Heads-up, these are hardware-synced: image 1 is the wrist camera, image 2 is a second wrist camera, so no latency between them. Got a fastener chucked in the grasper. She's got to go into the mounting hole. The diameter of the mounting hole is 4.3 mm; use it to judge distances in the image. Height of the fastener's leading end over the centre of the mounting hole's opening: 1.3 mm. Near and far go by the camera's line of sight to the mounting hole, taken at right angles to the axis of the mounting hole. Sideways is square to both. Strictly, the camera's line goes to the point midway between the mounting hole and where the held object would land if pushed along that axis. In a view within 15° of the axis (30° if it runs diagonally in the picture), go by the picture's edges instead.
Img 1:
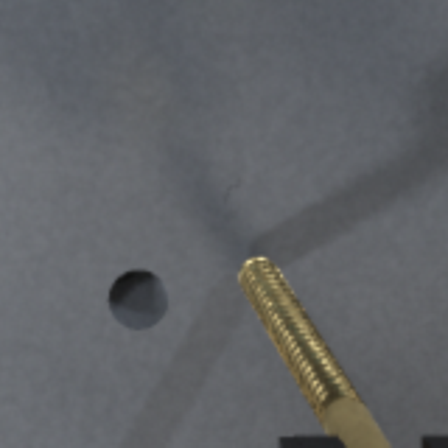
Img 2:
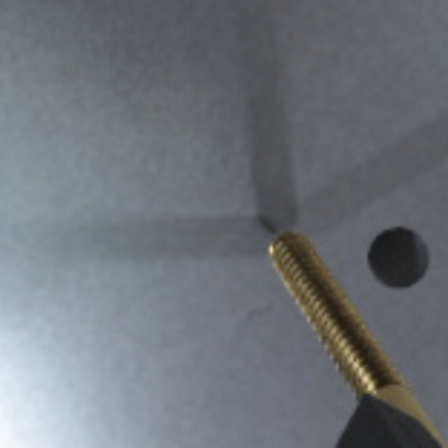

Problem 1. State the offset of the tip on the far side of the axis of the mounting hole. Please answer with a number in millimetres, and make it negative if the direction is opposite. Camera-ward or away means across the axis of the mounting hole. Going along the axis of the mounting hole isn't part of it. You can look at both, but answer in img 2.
-6.1
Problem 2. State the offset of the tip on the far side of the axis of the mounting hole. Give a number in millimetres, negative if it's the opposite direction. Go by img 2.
-6.1
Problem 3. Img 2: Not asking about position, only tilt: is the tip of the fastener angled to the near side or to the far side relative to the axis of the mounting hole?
Near side
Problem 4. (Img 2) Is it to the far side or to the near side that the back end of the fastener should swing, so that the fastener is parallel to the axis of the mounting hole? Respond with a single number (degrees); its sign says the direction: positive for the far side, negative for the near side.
-3
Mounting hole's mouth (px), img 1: (138, 299)
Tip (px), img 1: (259, 277)
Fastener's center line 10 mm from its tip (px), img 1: (333, 399)
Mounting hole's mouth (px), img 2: (398, 258)
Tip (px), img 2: (288, 249)
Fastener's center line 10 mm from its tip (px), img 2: (375, 383)
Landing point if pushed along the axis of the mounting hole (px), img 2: (280, 235)
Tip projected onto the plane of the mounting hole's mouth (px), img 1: (250, 263)
